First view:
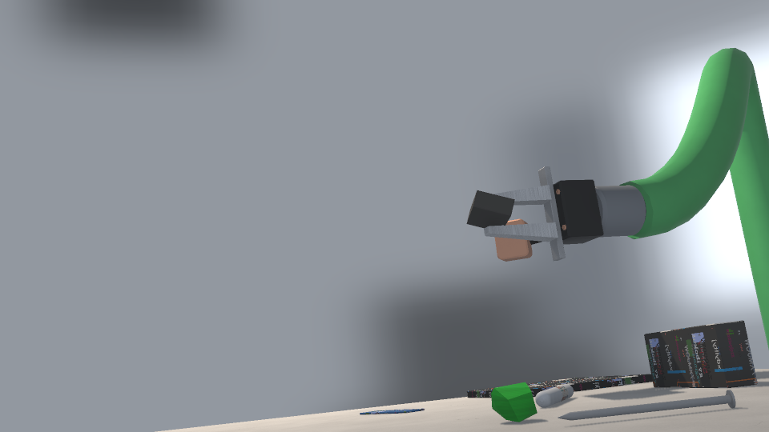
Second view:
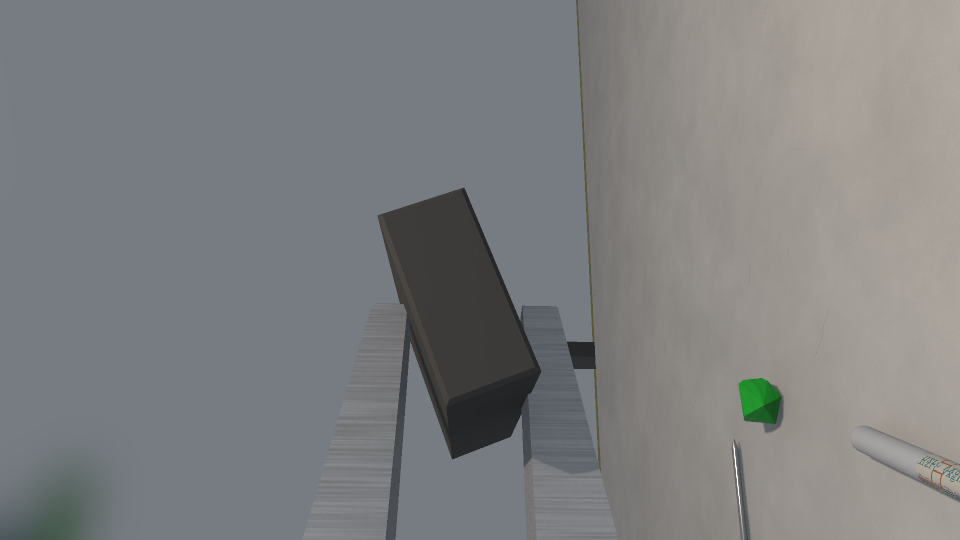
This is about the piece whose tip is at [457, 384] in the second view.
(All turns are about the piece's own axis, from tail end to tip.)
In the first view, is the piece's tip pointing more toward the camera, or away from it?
toward

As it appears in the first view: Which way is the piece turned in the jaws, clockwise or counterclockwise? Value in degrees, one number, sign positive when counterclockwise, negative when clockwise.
-21

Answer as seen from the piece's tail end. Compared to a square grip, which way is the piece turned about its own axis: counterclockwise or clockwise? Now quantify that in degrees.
21 degrees counterclockwise

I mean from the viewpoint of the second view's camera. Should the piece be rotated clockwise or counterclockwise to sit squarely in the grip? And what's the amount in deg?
21 degrees clockwise
